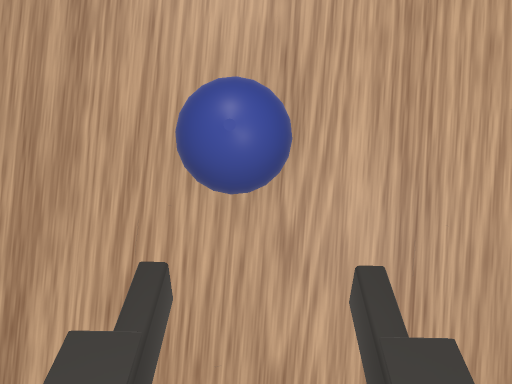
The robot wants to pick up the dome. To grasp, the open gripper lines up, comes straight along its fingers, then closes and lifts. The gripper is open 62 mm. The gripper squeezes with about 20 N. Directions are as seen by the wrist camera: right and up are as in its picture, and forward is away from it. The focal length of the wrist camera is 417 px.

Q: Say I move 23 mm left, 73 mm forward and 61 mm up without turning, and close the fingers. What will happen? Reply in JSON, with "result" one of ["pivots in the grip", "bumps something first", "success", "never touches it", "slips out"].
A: {"result": "bumps something first"}
